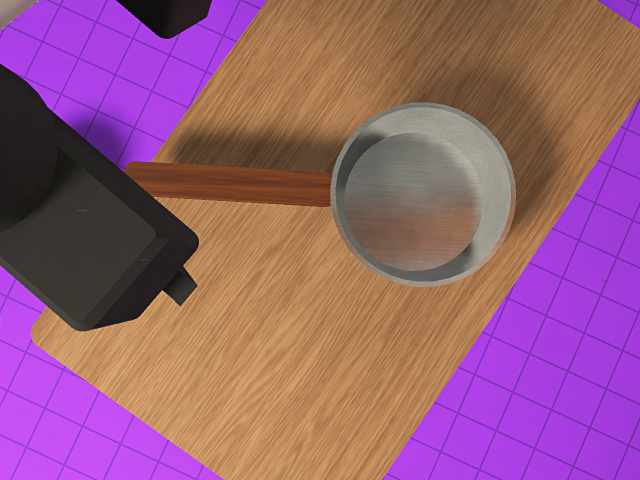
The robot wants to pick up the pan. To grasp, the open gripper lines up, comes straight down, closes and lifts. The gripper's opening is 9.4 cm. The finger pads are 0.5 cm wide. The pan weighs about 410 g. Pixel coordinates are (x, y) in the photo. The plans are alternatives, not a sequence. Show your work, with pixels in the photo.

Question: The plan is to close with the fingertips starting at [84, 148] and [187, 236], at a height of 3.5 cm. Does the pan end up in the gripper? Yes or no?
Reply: Way in: clear.
The fingers overlap it by 0.6 cm from their tips.
They meet a corner or a slope.
That's too steep for friction to hold.
Answer: No

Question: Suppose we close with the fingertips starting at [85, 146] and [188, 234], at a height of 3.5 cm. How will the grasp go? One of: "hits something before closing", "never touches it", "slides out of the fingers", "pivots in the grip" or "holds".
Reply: Way in: clear.
The fingers overlap it by 0.6 cm from their tips.
They meet a corner or a slope.
That's too steep for friction to hold.
Answer: slides out of the fingers
